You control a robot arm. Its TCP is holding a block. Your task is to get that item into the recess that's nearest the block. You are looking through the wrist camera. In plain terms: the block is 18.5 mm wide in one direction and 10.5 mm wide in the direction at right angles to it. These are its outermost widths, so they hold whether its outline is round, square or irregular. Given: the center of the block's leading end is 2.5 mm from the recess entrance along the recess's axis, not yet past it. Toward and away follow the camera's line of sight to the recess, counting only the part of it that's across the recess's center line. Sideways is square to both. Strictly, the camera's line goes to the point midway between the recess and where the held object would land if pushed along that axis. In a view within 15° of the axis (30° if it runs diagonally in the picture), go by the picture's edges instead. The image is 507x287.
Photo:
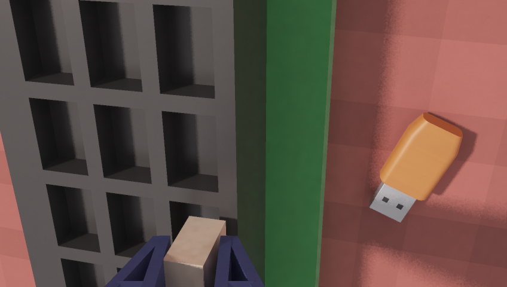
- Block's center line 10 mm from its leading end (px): (197, 267)
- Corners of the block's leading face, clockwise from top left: (189, 215), (225, 220), (227, 274), (193, 268)
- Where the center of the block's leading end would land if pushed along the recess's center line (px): (211, 240)
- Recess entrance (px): (195, 237)
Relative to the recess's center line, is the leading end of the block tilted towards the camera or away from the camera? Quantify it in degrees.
0.5° away
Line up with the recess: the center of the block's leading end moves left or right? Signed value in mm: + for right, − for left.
-4.4
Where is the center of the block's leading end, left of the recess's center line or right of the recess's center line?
Right
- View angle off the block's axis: 40.8°
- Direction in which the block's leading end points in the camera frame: [0.23, -0.44, 0.87]
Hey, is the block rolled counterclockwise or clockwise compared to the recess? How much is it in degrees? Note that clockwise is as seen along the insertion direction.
0.3° counterclockwise
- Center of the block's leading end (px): (208, 245)
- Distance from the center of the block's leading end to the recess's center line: 4.7 mm
